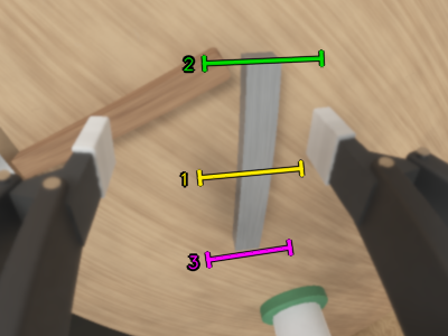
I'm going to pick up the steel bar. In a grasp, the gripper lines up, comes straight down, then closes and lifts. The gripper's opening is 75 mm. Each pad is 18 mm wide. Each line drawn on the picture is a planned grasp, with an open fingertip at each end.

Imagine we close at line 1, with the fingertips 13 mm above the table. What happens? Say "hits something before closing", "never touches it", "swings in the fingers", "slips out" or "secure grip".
secure grip
